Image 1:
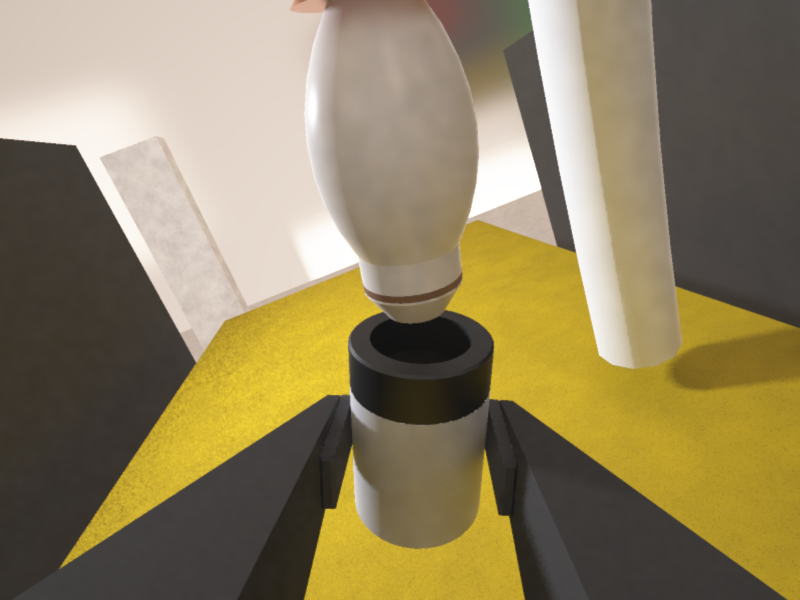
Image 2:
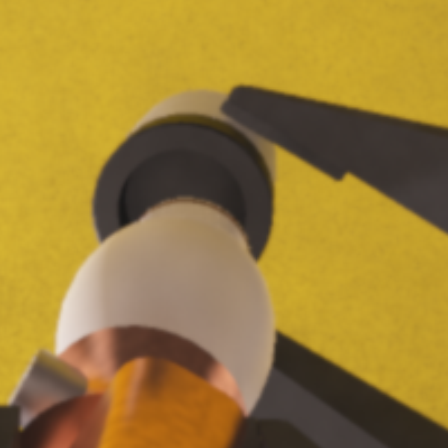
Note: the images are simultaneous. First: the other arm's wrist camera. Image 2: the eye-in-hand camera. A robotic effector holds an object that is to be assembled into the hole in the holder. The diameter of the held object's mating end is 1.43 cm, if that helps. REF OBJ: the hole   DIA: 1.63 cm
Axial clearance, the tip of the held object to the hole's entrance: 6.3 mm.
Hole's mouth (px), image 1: (420, 336)
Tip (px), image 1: (416, 308)
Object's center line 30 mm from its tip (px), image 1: (385, 91)
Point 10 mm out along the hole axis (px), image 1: (422, 278)
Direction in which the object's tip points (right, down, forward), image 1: [0.14, 0.89, 0.44]
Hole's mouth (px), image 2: (181, 212)
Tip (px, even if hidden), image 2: (193, 240)
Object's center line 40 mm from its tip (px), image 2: (140, 421)
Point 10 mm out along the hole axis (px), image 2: (172, 231)
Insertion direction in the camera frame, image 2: [0.19, -0.21, 0.96]
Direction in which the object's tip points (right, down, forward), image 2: [0.21, -0.35, 0.91]
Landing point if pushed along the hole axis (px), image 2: (197, 228)
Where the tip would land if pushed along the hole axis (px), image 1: (416, 345)
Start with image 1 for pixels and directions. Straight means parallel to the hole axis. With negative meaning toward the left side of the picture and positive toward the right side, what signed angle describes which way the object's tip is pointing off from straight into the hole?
+8°
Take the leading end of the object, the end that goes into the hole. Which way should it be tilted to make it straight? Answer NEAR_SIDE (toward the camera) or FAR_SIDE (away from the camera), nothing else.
NEAR_SIDE
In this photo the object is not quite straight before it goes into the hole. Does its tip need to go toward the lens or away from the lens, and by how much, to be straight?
Toward the lens, 3°
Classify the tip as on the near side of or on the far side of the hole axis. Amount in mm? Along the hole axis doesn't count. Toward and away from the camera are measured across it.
Near side, 2.8 mm
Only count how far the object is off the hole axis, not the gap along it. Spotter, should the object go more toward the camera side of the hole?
No
